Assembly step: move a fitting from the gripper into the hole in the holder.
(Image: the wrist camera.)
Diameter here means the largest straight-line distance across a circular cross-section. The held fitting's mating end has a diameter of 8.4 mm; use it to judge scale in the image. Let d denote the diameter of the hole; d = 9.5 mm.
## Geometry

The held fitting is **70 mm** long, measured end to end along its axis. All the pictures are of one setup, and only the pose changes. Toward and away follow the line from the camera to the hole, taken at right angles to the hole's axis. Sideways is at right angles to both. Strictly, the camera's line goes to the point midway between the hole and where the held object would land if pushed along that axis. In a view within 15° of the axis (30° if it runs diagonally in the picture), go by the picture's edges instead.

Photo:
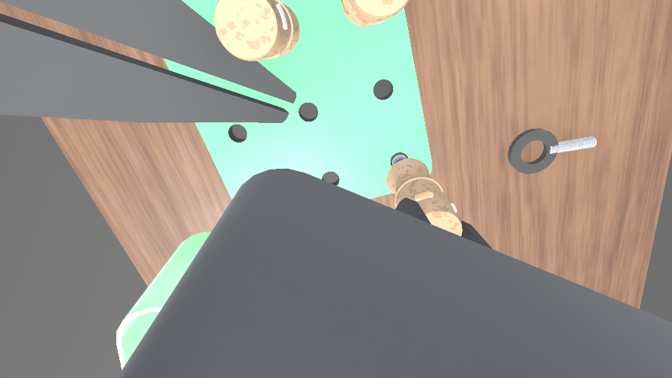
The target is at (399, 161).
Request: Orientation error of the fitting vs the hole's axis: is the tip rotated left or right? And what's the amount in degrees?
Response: 0°
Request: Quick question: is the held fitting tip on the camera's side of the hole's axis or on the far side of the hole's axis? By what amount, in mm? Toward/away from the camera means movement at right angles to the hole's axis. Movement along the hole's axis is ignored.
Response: 0.0 mm
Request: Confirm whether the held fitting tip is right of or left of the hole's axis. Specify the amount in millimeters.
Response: 0.0 mm
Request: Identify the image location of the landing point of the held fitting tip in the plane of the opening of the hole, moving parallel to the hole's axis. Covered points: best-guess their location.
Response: (399, 161)
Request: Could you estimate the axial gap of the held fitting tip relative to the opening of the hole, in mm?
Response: 1.2

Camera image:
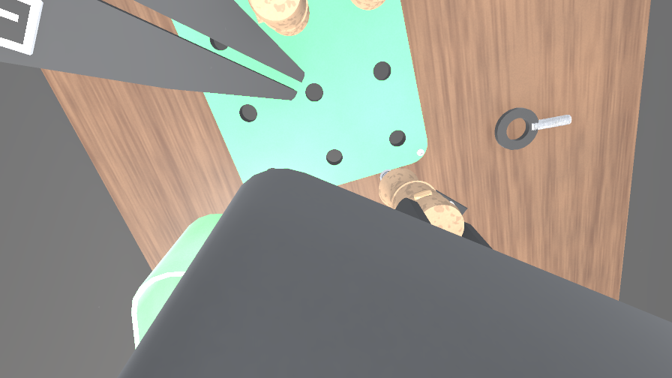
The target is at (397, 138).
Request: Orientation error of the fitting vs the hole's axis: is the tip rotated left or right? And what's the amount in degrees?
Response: 3° left
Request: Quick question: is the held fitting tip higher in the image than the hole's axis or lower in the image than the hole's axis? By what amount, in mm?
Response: 16.4 mm lower
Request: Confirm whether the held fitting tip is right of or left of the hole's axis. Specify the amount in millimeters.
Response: 9.1 mm left
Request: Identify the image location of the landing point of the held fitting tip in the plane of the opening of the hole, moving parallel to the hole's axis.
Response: (380, 165)
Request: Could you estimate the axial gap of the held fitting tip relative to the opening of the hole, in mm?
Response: 20.8

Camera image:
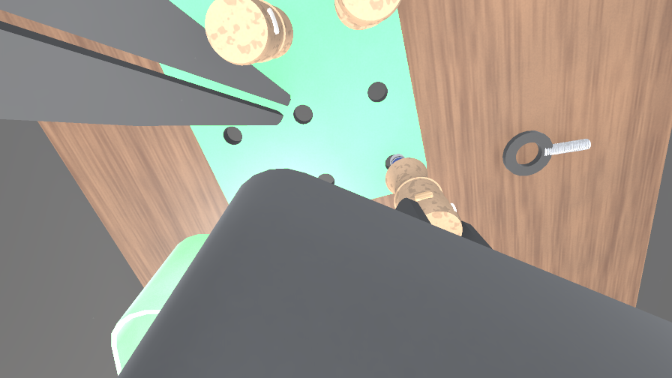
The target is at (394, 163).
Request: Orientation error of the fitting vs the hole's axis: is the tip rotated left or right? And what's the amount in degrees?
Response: 1° left
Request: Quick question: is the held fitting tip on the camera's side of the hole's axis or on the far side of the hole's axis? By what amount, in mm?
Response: 0.8 mm to the camera's side
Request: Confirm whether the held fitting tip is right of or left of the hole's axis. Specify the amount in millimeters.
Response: 2.1 mm right
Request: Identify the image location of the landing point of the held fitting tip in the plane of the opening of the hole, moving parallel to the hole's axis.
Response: (397, 160)
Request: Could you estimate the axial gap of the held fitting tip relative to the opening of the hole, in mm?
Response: 1.1

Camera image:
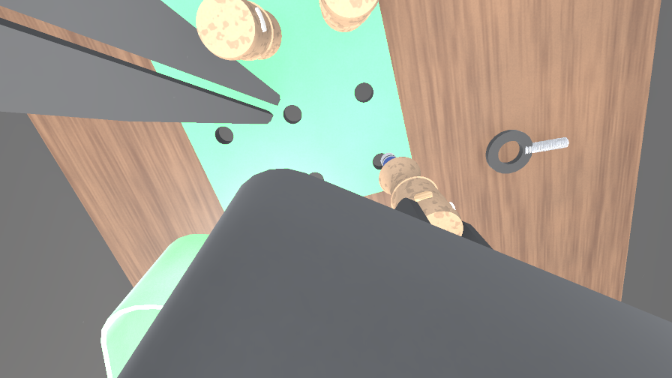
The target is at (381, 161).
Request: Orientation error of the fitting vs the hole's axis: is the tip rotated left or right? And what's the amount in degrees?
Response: 3° left
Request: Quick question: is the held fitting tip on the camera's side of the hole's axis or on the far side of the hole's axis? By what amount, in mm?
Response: 1.9 mm to the camera's side
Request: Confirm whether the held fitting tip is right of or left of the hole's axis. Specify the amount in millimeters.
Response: 3.8 mm right
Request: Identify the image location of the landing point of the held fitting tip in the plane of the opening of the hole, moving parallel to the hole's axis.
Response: (386, 155)
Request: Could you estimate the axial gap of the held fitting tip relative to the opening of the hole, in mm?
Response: 7.3

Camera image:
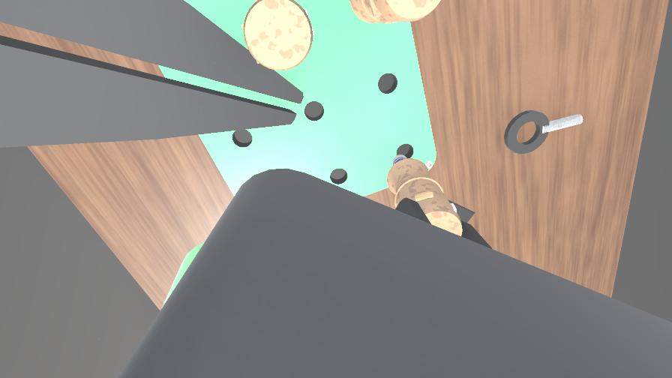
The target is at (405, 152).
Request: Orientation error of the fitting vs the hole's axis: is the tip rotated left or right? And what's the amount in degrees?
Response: 7° right
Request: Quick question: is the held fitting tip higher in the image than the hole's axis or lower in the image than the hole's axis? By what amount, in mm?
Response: 2.9 mm lower
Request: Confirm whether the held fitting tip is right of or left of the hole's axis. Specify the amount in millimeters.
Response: 4.6 mm left
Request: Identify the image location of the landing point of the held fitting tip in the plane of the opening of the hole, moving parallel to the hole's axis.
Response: (396, 157)
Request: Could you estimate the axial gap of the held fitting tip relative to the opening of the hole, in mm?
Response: 6.1

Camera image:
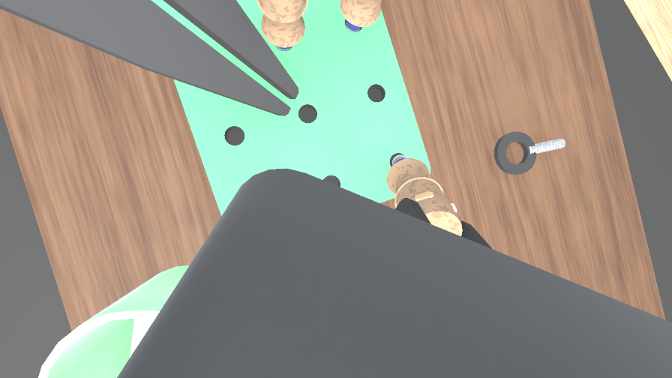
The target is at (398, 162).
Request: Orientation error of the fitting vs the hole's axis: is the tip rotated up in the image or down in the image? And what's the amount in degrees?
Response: 22° up
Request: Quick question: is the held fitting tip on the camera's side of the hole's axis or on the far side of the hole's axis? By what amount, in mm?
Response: 0.0 mm
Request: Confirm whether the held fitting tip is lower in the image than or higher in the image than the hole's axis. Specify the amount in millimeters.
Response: 0.1 mm lower
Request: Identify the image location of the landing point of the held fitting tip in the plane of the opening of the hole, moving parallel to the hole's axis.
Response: (398, 162)
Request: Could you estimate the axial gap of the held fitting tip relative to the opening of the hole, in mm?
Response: 1.9
